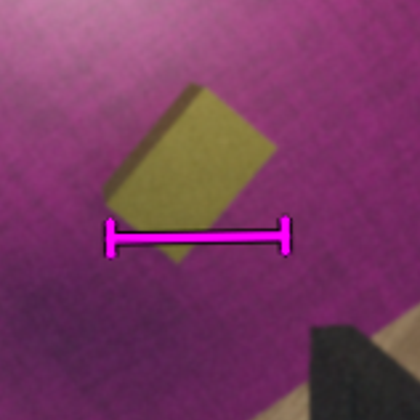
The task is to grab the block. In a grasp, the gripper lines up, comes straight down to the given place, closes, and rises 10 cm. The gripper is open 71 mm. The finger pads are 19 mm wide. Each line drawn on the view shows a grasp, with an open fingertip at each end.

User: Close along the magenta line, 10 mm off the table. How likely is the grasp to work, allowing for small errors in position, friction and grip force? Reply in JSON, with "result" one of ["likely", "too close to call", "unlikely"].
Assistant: {"result": "unlikely"}
